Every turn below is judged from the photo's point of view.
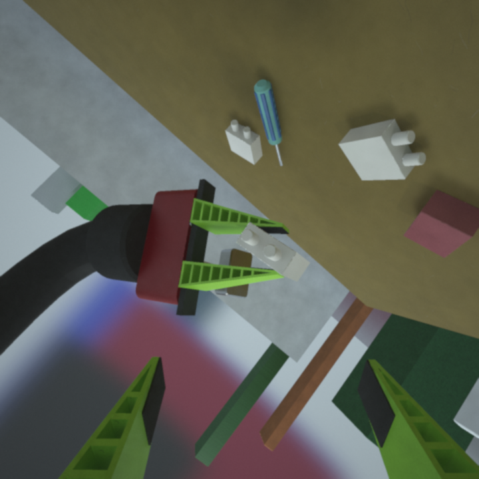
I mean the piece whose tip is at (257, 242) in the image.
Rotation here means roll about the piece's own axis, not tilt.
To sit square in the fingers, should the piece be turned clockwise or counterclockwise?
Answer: Counterclockwise
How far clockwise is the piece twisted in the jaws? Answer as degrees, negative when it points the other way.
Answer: 29.2
